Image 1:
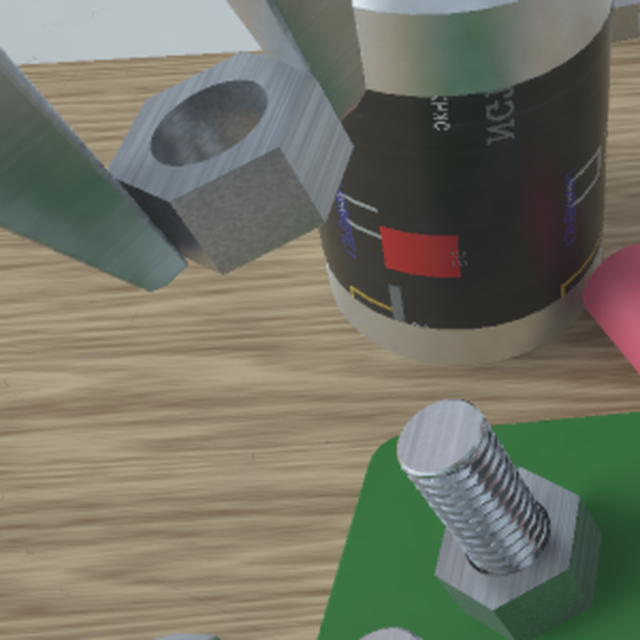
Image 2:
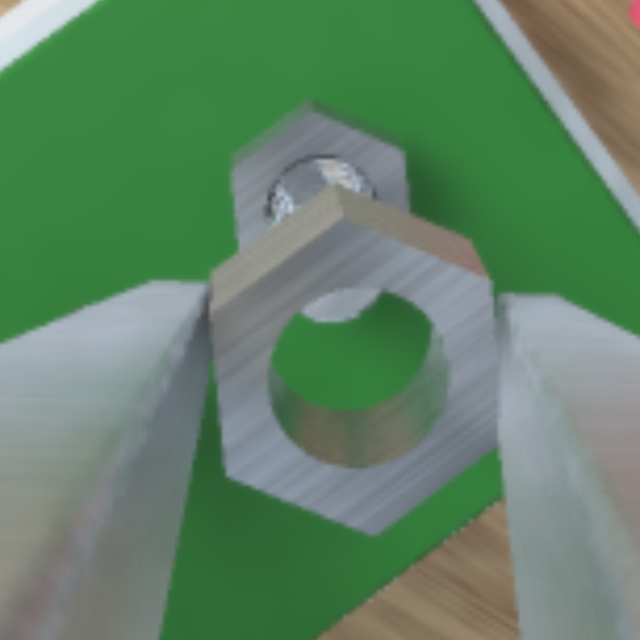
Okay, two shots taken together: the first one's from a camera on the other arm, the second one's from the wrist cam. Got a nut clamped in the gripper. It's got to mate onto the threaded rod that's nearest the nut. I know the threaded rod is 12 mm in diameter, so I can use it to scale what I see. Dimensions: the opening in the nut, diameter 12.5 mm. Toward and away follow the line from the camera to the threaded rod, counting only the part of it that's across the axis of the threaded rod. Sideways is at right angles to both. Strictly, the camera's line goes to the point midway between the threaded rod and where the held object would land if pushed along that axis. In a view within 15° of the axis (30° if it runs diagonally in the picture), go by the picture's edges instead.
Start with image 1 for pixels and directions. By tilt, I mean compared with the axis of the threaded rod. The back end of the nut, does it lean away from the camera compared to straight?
No
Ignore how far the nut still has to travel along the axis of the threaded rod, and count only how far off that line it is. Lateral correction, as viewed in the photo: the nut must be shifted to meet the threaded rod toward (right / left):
Right
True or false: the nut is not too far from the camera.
False
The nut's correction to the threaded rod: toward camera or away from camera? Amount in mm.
Toward camera, 4.6 mm.
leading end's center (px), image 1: (257, 197)
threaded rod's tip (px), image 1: (438, 435)
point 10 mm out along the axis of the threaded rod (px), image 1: (404, 384)
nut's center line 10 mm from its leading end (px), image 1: (209, 123)
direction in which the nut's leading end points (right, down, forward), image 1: [0.30, 0.65, 0.70]
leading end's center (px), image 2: (348, 327)
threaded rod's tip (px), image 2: (331, 263)
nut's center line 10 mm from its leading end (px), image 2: (358, 376)
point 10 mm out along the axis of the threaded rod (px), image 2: (335, 290)
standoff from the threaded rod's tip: 38.5 mm
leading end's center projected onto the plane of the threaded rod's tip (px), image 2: (328, 213)
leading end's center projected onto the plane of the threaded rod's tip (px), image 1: (413, 421)
